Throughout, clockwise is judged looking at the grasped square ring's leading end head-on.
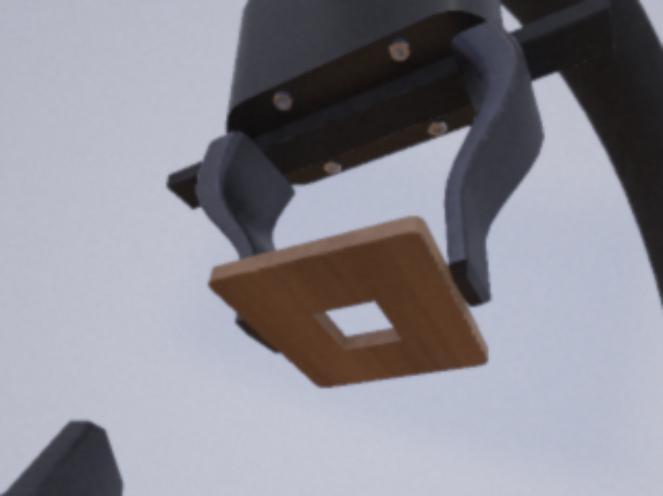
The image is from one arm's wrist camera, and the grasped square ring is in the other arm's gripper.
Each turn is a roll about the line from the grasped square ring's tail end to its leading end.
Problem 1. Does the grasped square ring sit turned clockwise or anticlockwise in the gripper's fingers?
Clockwise
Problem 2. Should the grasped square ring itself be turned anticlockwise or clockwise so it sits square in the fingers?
Anticlockwise
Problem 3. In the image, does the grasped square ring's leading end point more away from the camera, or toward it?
Toward
